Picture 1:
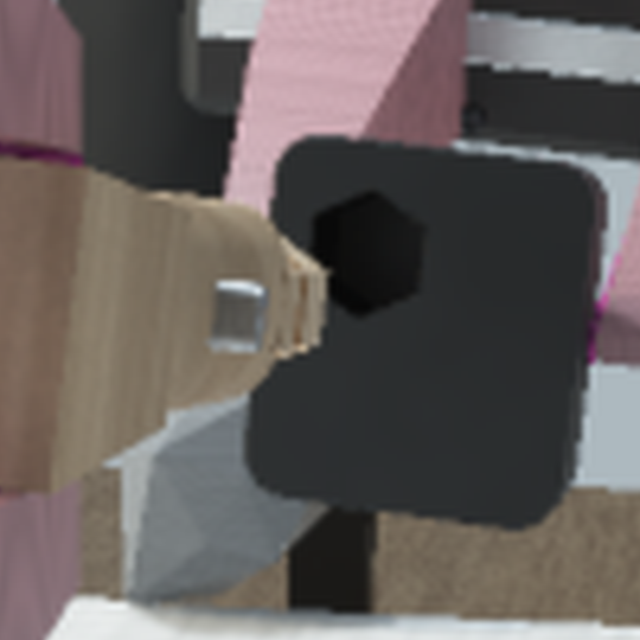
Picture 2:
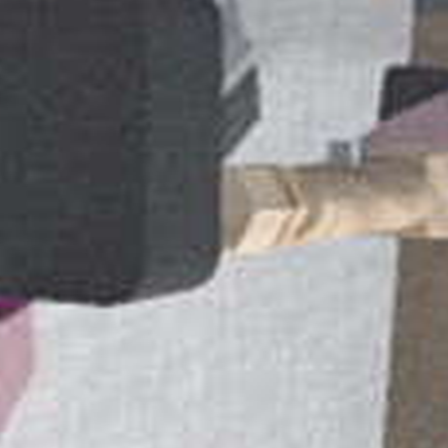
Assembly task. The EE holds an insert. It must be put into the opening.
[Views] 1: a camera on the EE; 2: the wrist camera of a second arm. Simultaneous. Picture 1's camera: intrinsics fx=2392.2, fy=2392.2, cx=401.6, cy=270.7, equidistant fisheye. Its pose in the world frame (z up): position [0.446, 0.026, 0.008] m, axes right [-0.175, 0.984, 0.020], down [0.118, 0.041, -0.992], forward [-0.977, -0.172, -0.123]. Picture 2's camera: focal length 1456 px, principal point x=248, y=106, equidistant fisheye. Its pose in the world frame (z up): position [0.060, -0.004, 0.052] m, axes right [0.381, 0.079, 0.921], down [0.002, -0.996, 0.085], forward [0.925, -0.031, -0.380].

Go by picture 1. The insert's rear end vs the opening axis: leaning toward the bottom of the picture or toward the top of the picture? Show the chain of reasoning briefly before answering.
Tip at x=266, y=300
50 mm back along its center line: x=104, y=306
If it were straight, that would be at x=108, y=332
The difference has a component of 25.7 px toward the top of the picture
At about 13.82 px/mm, that's 25.7 / 13.82 = 1.9 mm
Its rear end leans asin(1.9 / 50) = 2° that way, so its tip points toward the bottom of the picture
Final answer: Up
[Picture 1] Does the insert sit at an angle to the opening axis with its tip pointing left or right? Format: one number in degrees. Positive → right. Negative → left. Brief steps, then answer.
Tip at x=266, y=300
50 mm back along its center line: x=104, y=306
If it were straight, that would be at x=108, y=332
The difference has a component of 4.6 px left
At about 13.2 px/mm, that's 4.6 / 13.2 = 0.3 mm
Its rear end leans asin(0.3 / 50) = 0° that way
Final answer: 0
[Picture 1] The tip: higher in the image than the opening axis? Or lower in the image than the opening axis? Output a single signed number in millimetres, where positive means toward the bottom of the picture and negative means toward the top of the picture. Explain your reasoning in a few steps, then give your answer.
Tip at x=266, y=300, opening at x=365, y=254
Gap along the axis ≈ 27.5 mm
Pushed straight in, it lands at x=327, y=287
Its miss has a component of 34.1 px toward the bottom of the picture
Scale that way ≈ 9.65 px/mm
Offset = 34.1 / 9.65 = 3.5 mm
Final answer: 3.5
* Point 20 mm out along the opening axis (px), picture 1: x=326, y=260
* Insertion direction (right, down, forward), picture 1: [0.17, -0.03, 0.98]
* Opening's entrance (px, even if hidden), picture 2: x=129, y=191
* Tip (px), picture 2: x=215, y=209
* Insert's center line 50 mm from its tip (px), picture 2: x=374, y=196
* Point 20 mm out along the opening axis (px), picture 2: x=215, y=184
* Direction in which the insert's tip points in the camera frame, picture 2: [-0.49, -0.02, -0.87]
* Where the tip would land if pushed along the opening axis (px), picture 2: x=100, y=222
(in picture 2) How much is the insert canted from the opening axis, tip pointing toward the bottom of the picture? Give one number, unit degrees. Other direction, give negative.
-1
